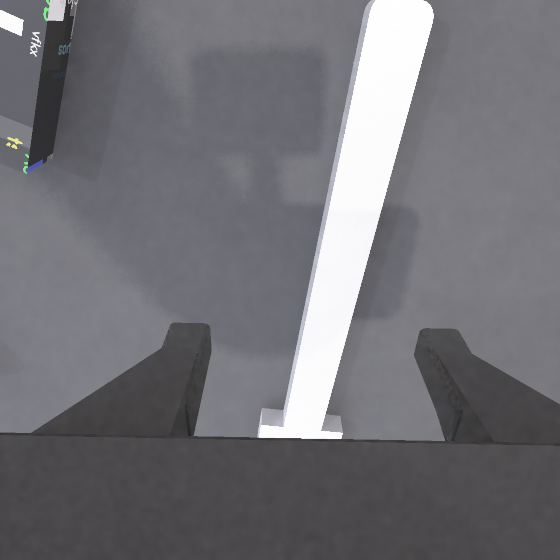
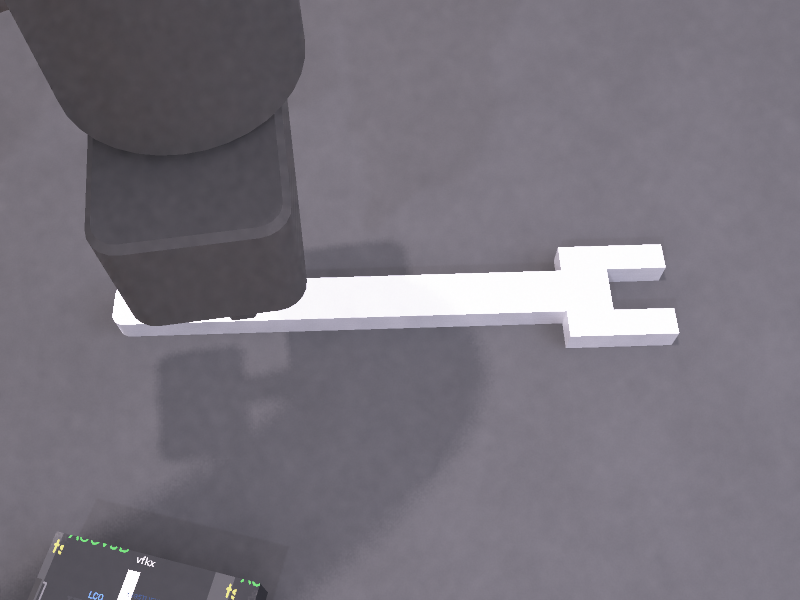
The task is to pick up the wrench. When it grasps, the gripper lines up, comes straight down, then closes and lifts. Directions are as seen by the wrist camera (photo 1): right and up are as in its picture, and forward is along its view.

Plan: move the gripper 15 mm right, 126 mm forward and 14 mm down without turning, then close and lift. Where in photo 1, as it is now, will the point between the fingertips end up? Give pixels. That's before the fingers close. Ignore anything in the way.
[322, 334]

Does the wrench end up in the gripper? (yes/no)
yes

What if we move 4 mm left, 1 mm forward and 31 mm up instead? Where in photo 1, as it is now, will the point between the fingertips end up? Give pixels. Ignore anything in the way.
[297, 214]

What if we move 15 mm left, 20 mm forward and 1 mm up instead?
[257, 329]
